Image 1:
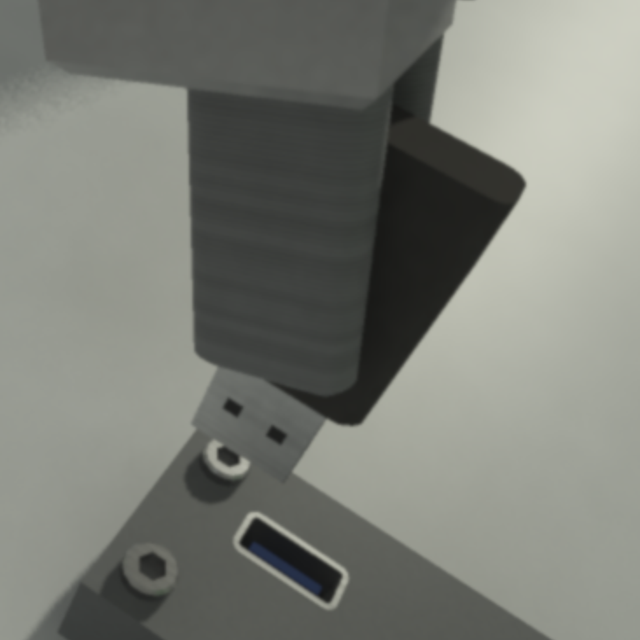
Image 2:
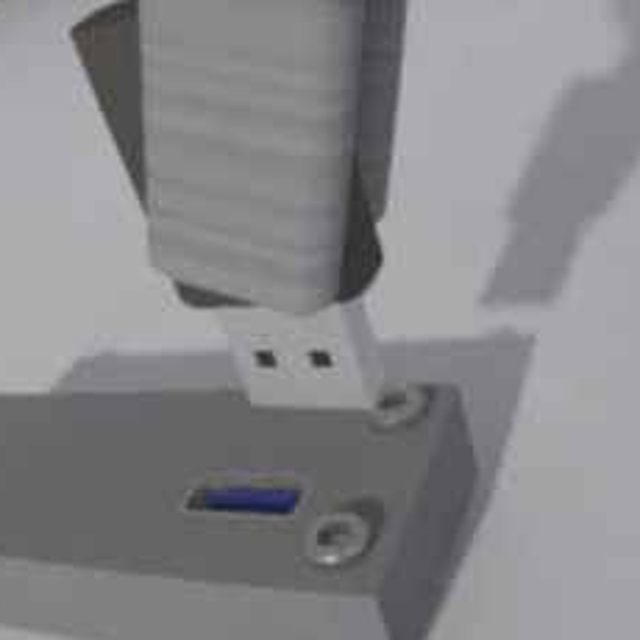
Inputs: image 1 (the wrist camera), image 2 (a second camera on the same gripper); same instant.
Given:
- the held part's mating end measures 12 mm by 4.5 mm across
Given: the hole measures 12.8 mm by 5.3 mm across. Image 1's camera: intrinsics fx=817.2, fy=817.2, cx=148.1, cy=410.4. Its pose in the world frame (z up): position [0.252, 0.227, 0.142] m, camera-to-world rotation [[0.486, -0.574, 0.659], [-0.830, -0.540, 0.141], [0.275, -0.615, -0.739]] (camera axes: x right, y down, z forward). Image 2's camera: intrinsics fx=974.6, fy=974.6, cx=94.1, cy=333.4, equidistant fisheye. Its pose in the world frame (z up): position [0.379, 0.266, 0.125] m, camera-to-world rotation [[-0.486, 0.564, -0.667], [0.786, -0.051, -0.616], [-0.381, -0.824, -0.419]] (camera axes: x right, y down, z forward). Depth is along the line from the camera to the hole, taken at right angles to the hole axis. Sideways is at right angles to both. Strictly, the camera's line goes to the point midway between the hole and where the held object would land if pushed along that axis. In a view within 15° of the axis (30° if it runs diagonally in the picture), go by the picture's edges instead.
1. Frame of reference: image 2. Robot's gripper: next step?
Tilt the held part's top 2° farther from the camera, pivoting on its leading end. Shift the held part 10.1 mm left and 6.5 mm farther from the camera. Then guide it straight in.

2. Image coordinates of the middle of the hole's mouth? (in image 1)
(291, 559)

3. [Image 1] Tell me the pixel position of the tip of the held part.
(244, 443)

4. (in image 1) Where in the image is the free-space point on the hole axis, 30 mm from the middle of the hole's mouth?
(422, 403)

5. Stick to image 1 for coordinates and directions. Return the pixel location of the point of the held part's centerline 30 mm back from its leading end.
(370, 220)

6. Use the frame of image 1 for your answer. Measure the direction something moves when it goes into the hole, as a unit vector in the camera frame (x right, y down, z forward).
[-0.27, 0.62, 0.74]

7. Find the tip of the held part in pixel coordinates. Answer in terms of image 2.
(318, 393)

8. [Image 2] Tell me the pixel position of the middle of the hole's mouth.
(245, 495)

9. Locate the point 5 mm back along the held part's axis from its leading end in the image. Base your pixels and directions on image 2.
(303, 349)

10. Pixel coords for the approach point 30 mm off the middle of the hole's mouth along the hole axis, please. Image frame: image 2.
(141, 244)

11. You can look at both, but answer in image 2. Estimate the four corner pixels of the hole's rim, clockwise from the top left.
(203, 477), (309, 480), (291, 516), (182, 510)

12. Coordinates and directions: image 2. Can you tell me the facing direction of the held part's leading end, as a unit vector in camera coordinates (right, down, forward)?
[0.38, 0.80, 0.46]

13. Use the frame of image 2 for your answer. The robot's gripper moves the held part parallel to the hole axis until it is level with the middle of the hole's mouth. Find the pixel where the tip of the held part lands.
(352, 497)

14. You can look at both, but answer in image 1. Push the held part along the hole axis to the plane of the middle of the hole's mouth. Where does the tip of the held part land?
(205, 505)
